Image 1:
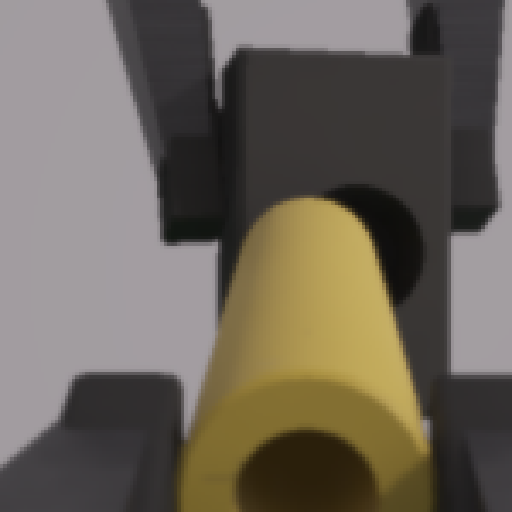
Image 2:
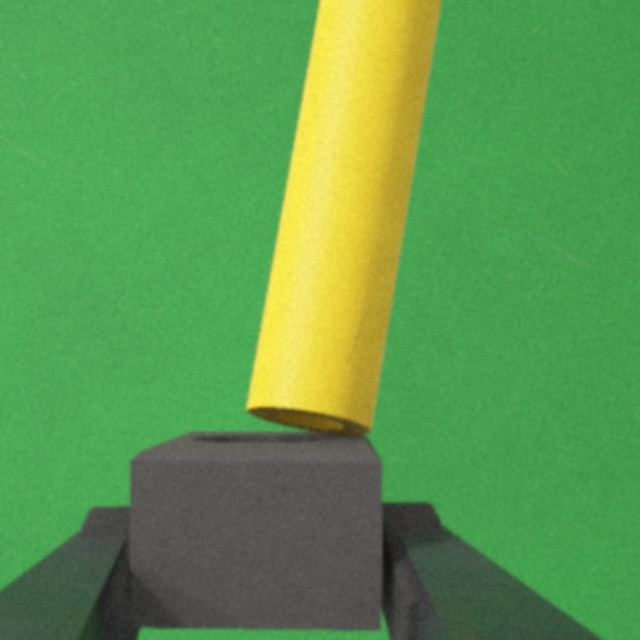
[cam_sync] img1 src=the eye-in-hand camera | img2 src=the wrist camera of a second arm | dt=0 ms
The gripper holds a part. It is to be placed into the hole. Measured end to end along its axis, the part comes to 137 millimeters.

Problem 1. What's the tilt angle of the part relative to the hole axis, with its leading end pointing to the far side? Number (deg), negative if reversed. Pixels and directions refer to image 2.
-12

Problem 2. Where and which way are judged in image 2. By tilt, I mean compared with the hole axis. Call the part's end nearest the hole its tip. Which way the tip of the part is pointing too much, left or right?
It points too much to the left.

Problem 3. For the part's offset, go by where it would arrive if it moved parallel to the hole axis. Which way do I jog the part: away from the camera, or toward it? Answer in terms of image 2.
toward
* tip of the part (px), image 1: [307, 265]
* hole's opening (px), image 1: [358, 251]
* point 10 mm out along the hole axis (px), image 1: [372, 244]
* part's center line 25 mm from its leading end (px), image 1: [307, 289]
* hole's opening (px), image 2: [256, 439]
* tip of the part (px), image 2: [308, 421]
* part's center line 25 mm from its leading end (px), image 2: [336, 257]
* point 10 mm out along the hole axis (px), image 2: [256, 369]
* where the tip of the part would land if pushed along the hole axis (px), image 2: [308, 438]
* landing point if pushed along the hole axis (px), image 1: [304, 267]

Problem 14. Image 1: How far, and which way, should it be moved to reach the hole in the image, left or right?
7 mm right
